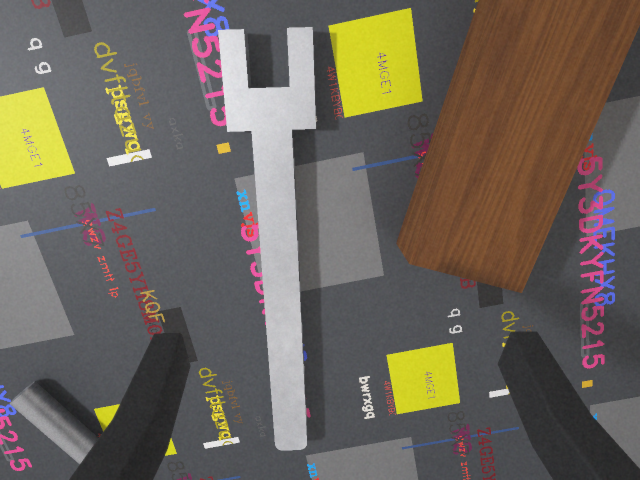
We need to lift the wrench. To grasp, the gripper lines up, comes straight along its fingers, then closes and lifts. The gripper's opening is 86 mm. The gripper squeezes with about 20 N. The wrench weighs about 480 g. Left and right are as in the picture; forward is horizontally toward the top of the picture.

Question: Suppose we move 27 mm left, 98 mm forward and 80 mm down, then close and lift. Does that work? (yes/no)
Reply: no

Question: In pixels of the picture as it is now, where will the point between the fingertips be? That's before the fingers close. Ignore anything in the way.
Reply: [265, 11]

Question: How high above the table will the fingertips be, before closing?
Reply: 46 mm

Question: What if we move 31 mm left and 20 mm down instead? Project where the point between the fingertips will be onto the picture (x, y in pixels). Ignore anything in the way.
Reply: [243, 316]

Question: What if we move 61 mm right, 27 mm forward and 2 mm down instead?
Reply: [581, 251]

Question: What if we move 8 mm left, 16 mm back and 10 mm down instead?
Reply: [315, 379]

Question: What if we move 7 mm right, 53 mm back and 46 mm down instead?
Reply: [353, 403]
